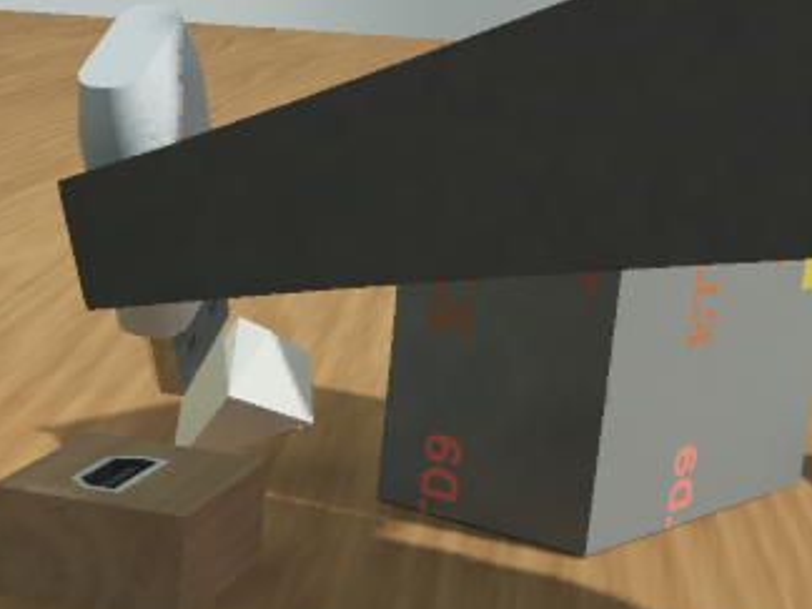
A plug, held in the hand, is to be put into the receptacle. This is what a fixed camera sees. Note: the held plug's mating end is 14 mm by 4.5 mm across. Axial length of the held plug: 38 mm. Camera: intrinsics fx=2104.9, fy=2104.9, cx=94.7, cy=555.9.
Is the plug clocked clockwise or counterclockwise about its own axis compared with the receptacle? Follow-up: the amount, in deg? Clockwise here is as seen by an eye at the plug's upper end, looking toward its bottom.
2 degrees clockwise
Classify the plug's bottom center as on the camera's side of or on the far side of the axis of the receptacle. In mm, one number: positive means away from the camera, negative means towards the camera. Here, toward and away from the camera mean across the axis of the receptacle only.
-15
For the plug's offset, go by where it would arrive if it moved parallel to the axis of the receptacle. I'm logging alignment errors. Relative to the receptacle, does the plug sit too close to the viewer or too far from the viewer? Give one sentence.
It sits too close to the viewer.
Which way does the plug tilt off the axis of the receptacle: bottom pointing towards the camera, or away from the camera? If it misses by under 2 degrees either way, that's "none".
away
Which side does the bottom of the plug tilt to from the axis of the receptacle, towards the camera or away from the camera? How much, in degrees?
27 degrees away
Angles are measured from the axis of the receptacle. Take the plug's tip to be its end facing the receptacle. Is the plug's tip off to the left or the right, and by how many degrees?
The right, 12°
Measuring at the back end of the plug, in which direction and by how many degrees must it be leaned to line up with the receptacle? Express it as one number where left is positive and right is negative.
-12°
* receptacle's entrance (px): (116, 472)
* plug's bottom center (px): (188, 353)
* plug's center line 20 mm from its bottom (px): (160, 202)
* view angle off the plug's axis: 52 degrees
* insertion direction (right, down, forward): [-0.05, 0.95, 0.30]
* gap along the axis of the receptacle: 18 mm
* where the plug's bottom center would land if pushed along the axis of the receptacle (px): (178, 511)
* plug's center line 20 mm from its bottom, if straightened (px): (201, 168)
